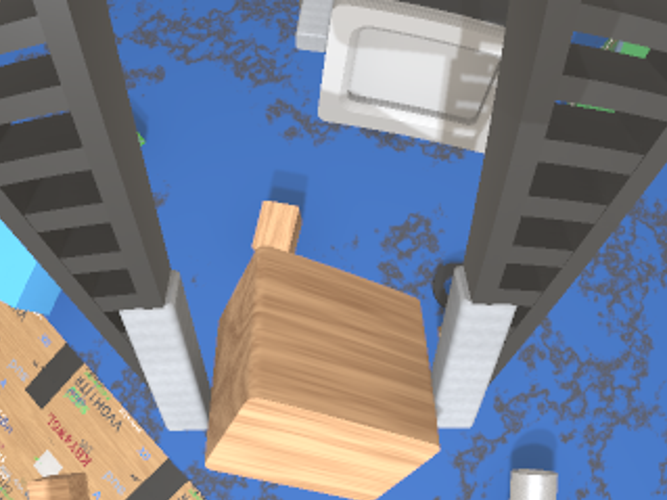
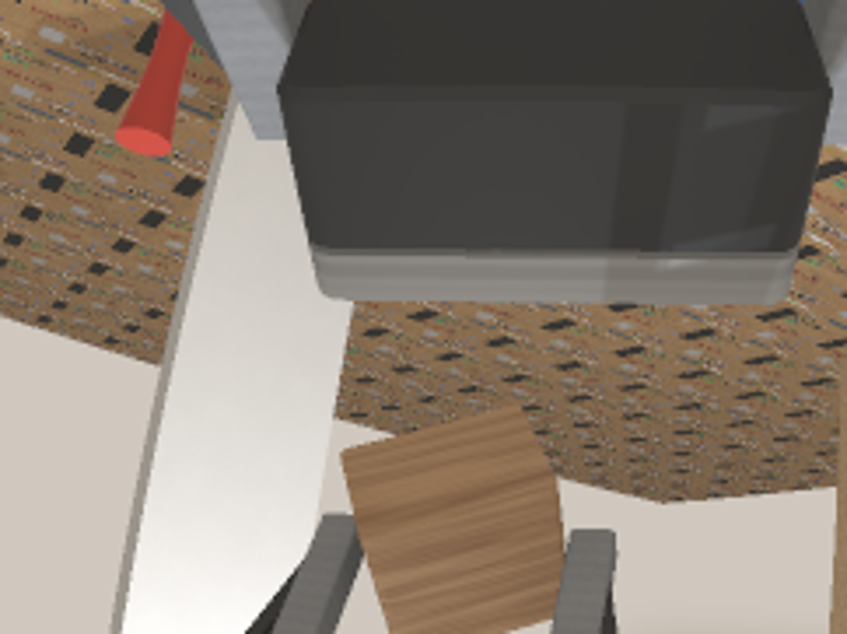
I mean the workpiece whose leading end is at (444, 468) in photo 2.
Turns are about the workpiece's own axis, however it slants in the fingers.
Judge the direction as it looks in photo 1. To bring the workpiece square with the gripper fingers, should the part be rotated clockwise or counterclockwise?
Counterclockwise
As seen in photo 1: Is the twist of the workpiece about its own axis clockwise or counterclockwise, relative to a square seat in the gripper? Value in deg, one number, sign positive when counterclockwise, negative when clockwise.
-26
